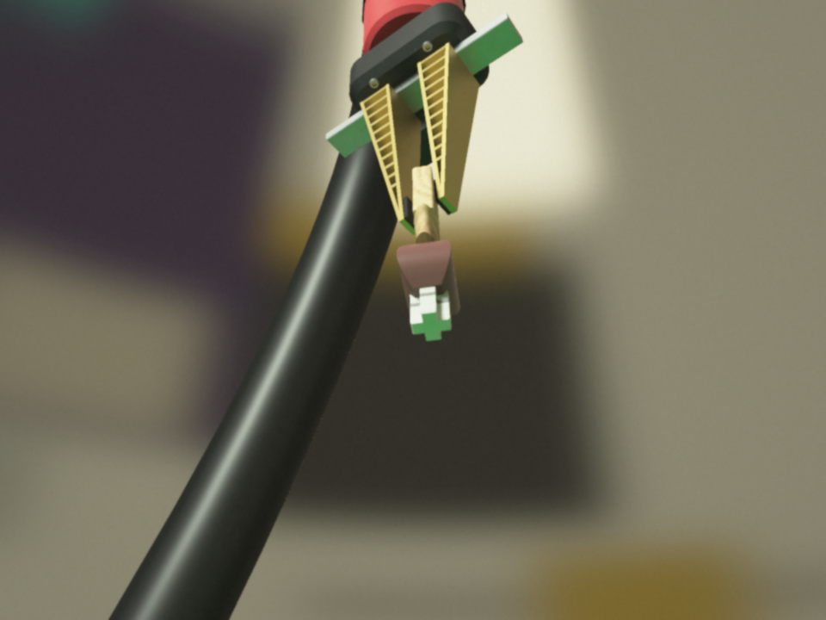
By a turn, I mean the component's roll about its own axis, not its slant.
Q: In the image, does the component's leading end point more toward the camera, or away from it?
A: toward
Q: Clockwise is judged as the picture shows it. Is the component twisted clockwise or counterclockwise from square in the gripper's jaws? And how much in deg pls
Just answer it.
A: 27° clockwise
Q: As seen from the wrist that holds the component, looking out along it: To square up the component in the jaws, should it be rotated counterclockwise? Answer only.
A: no
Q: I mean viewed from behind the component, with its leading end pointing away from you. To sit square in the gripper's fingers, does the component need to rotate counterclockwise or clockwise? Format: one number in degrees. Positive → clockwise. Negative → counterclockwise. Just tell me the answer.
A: 27
